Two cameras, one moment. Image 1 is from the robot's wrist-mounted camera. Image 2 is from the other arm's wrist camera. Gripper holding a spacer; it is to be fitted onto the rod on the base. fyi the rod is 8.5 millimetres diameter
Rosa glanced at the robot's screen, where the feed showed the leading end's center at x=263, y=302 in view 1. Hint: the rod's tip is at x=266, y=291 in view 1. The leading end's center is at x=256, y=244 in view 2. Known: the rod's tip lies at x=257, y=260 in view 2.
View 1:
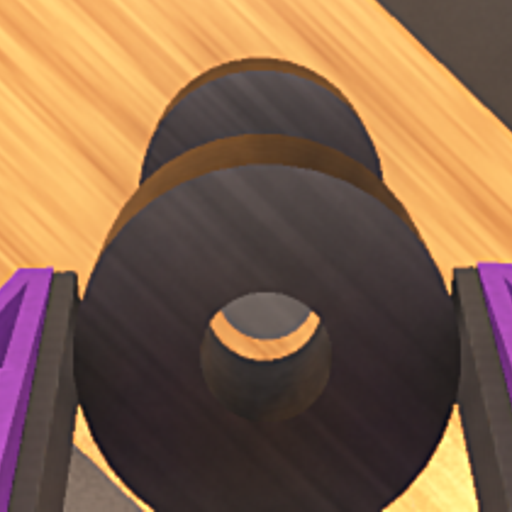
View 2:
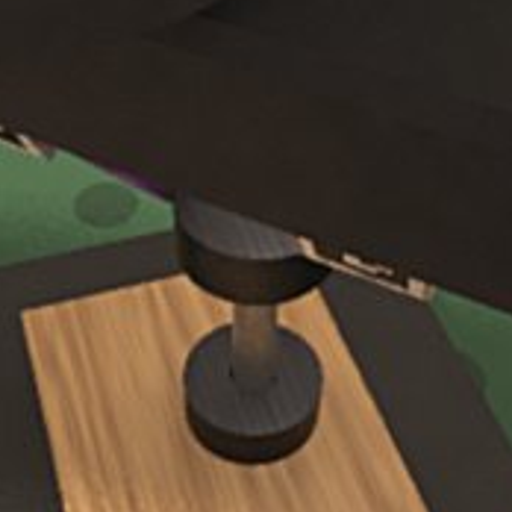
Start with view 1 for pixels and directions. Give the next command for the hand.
It's lined up and straight, so slide it straight on.
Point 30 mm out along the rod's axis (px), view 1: x=274, y=457
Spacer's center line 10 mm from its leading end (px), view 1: x=265, y=348
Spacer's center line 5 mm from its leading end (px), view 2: x=257, y=223
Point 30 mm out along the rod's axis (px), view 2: x=262, y=125
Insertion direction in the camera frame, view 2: [-0.03, 0.67, 0.75]
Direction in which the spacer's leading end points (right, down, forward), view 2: [-0.03, 0.67, 0.74]
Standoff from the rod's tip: 3.6 mm
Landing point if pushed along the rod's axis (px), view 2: x=256, y=258
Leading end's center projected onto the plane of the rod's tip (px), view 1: x=263, y=288
